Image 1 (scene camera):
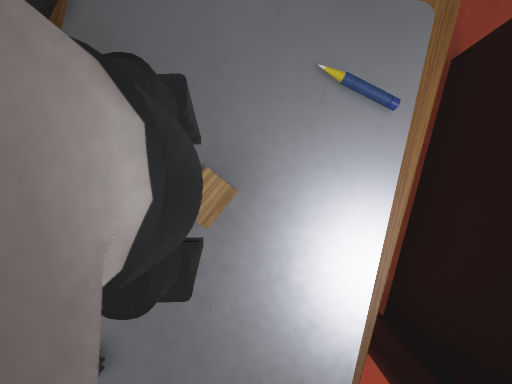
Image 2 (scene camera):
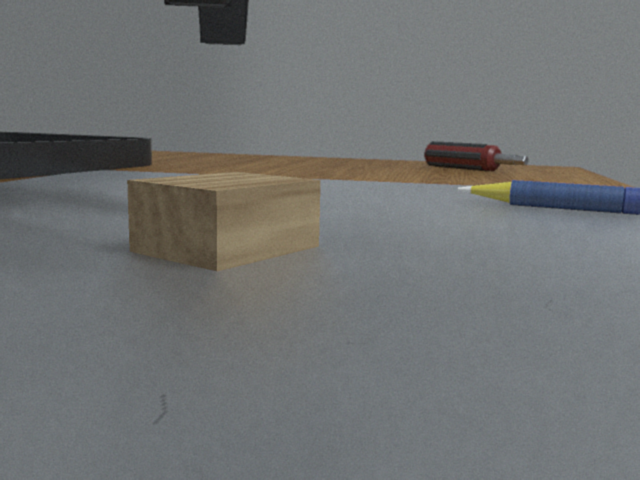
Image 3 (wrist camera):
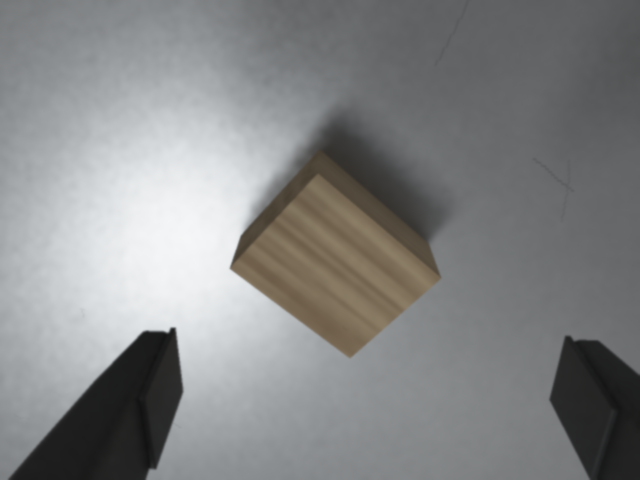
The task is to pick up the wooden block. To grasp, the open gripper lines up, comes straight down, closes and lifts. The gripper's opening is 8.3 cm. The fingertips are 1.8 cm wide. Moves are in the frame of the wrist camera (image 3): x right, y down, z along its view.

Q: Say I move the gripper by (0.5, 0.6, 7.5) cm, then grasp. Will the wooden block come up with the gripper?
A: No.

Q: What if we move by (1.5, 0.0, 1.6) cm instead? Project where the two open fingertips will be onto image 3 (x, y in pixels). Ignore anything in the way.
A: (256, 346) and (590, 353)
